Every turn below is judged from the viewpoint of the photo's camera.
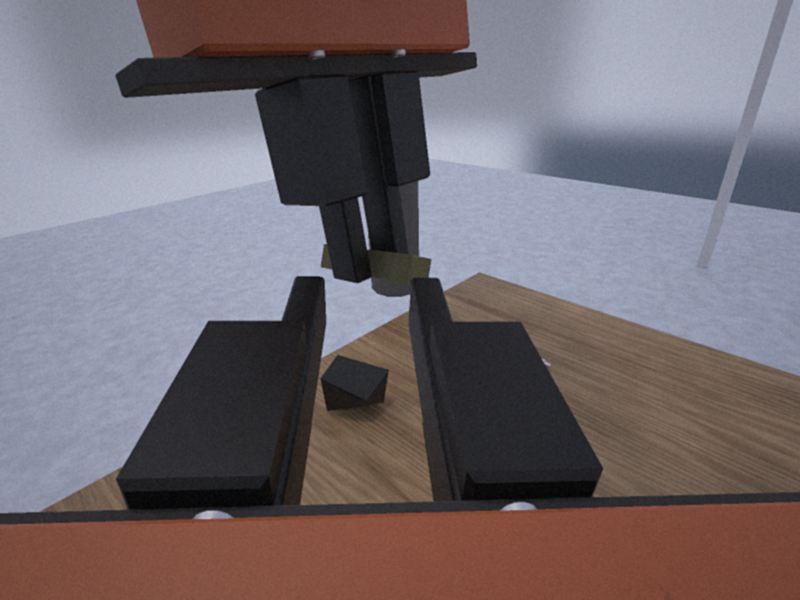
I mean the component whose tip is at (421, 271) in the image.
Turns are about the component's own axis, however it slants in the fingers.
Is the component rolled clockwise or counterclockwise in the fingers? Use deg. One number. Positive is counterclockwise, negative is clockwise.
-24
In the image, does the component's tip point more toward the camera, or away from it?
toward
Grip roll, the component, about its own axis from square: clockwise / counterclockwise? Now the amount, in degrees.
clockwise, 24°
